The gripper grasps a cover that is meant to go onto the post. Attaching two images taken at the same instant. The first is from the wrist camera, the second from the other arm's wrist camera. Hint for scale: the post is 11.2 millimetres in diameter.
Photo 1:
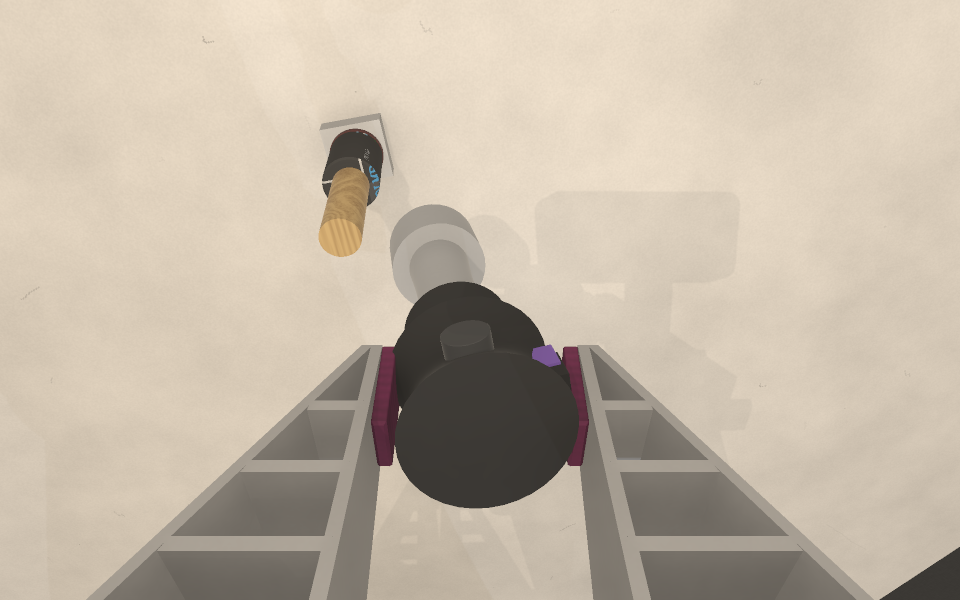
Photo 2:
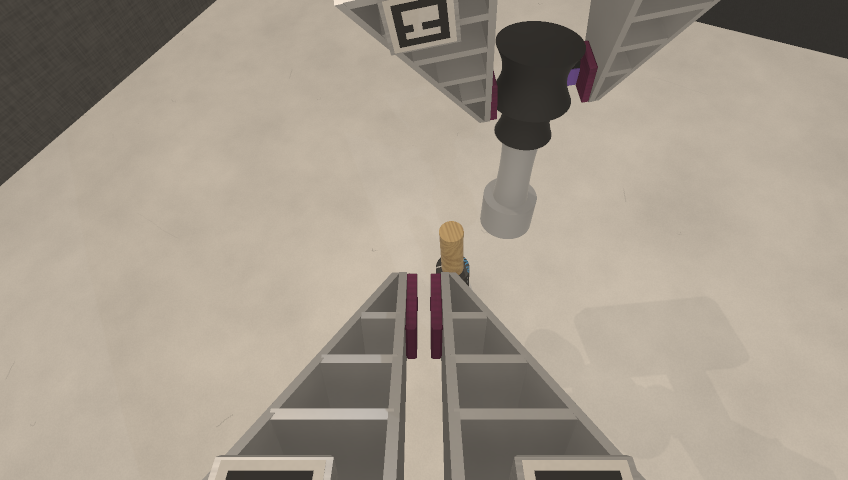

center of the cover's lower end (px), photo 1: [432, 245]
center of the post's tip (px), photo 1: [340, 238]
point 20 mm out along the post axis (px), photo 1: [332, 276]
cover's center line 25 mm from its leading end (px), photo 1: [443, 282]
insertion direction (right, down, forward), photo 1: [-0.08, -0.54, 0.84]
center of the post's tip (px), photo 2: [451, 231]
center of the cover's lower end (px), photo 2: [505, 220]
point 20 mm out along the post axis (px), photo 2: [450, 206]
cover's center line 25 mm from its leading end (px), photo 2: [513, 179]
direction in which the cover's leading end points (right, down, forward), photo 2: [0.00, 0.63, 0.78]
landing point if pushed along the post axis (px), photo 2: [504, 225]
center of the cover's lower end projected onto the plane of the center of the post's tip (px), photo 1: [432, 237]
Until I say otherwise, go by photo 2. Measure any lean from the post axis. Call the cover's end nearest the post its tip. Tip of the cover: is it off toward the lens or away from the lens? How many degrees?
Toward the lens, 9°
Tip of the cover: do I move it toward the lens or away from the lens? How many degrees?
Away from the lens, 9°
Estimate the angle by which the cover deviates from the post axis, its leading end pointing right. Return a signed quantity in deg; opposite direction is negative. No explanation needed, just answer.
-3
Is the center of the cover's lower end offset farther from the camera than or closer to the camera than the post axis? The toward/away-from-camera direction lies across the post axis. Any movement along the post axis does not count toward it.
farther
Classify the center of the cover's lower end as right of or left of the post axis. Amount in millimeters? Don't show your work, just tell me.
23.7 mm right
